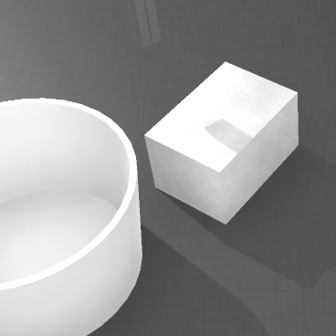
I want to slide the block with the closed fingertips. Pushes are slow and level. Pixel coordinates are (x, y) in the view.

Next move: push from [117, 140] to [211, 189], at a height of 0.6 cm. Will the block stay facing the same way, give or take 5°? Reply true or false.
false

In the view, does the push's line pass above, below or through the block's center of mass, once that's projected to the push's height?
Below it

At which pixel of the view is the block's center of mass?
[225, 140]

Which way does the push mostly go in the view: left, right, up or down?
right
